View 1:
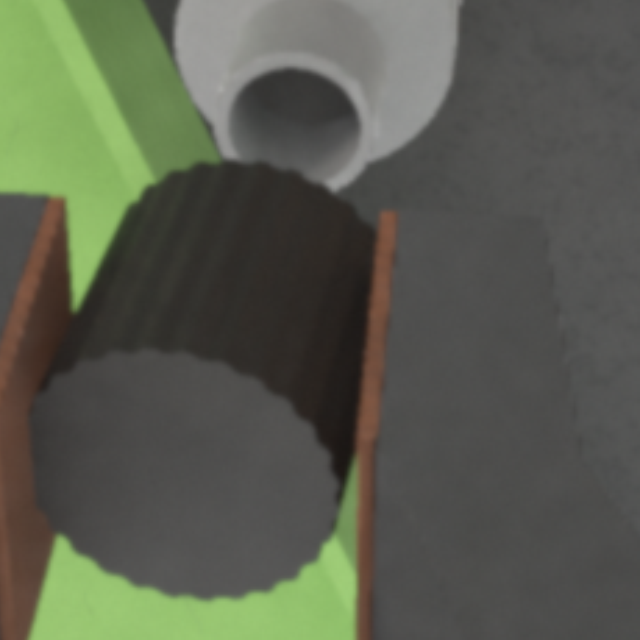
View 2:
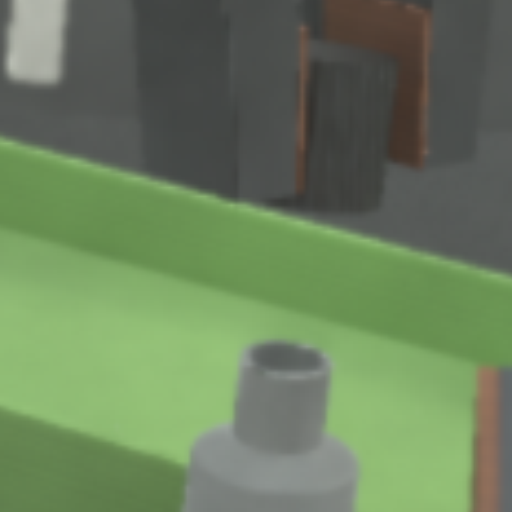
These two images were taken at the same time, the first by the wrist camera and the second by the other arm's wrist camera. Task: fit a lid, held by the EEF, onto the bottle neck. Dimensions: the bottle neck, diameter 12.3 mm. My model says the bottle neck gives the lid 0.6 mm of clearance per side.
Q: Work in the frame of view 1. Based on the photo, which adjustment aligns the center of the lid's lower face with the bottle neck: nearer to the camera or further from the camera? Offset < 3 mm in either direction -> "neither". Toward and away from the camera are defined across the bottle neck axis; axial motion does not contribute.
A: neither
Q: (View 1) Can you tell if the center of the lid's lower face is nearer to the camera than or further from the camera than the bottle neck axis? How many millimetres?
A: 0.3 mm nearer
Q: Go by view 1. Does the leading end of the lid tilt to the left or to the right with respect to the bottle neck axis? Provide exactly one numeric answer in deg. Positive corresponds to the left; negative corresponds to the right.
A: -4
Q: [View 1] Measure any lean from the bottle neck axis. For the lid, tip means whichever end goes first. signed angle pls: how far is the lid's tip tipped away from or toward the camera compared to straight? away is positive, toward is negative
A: -7°
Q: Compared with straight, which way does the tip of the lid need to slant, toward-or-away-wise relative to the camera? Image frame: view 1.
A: Away from the camera
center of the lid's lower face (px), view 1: [253, 280]
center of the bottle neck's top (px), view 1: [294, 127]
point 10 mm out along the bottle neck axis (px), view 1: [278, 192]
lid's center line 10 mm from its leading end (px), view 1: [216, 378]
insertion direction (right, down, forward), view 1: [0.06, -0.42, 0.91]
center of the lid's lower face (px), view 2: [307, 197]
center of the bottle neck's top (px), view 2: [286, 358]
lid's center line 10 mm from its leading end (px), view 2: [316, 121]
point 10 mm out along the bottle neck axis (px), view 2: [294, 287]
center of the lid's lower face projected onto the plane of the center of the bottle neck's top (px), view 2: [289, 358]
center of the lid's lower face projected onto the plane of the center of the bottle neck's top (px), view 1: [292, 123]
